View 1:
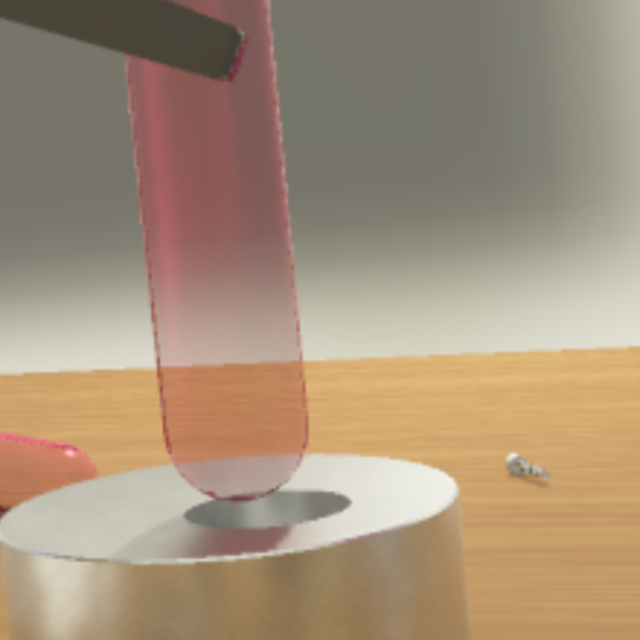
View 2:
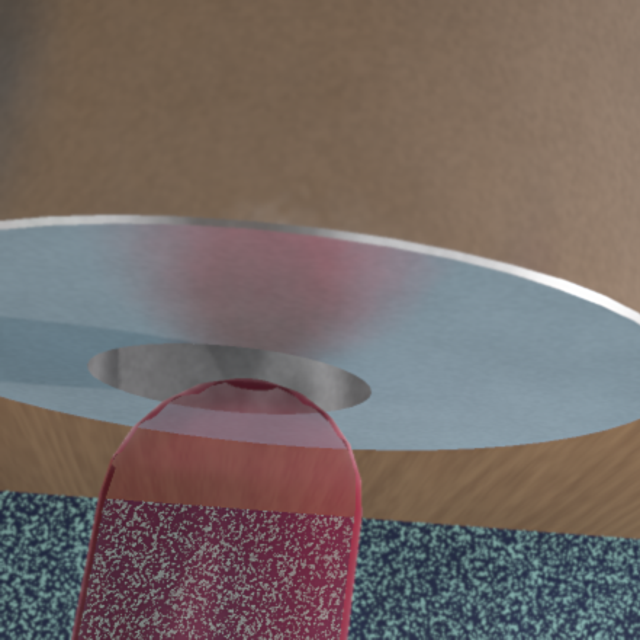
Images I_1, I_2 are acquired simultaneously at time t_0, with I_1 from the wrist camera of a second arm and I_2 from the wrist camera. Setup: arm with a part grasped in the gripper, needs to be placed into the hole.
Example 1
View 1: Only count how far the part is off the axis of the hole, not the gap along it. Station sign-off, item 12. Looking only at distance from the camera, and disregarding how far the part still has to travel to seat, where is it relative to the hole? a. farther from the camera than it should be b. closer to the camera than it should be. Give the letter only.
a

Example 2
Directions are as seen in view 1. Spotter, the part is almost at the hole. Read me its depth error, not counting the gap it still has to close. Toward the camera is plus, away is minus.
-3.3 mm

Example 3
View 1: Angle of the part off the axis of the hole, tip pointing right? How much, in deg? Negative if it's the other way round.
0

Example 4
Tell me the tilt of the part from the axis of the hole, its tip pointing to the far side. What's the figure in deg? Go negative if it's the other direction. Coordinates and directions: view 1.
0

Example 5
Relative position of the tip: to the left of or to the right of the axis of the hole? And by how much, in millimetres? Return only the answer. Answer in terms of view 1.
3.7 mm left

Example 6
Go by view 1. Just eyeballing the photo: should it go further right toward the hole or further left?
It should go further right.
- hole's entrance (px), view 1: (267, 508)
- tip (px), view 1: (243, 498)
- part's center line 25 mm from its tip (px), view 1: (227, 346)
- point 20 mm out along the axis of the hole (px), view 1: (255, 385)
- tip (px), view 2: (251, 384)
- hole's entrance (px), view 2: (232, 381)
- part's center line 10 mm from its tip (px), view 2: (235, 490)
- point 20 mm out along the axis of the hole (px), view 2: (198, 594)
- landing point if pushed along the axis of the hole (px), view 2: (253, 372)
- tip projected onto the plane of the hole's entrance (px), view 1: (243, 505)
